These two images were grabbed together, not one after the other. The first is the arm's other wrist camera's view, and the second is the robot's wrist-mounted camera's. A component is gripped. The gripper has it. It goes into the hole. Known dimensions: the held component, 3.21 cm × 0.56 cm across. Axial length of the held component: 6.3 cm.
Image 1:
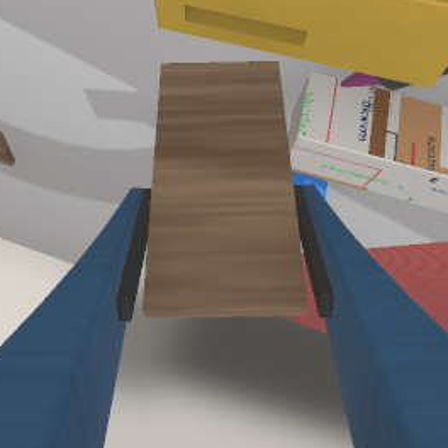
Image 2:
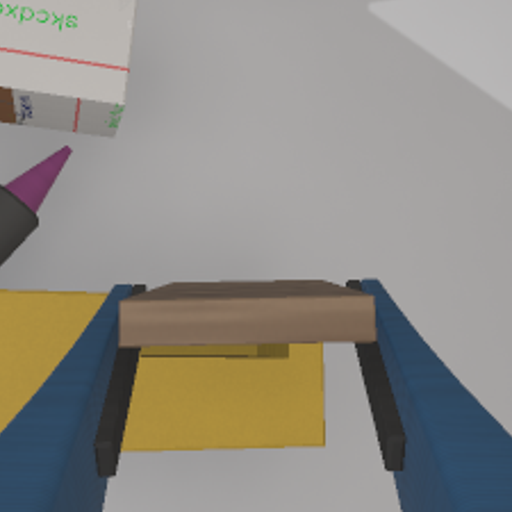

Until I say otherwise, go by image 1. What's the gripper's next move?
Tilt the component's back end 14° to the left and 9° away from the viewer, pivoting on its tip. Turn it 3° clockwise, as seen from its back end. Move the component 2.9 mm to the right and 10.4 mm toward the viewer. Then slide it straight in.
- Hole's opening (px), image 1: (244, 25)
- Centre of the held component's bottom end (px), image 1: (219, 68)
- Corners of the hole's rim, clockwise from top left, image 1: (184, 4), (307, 31), (303, 46), (185, 20)
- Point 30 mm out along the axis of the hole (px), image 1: (215, 122)
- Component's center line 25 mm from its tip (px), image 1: (221, 146)
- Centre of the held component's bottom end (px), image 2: (246, 294)
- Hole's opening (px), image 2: (217, 341)
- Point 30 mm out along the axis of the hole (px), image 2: (255, 342)
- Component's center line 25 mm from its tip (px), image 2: (246, 301)
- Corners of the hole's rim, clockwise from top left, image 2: (142, 324), (288, 327), (288, 358), (141, 357)
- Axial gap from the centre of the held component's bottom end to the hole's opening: 8.5 mm
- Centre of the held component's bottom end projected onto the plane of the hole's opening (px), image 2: (236, 296)
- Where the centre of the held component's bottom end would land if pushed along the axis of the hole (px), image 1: (227, 44)
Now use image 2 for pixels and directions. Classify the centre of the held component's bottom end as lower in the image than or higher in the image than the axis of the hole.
Higher
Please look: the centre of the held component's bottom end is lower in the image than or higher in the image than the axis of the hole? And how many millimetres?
9.8 mm higher
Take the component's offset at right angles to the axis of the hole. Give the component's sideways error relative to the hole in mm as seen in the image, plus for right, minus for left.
+4.4 mm
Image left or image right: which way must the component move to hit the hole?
Image left
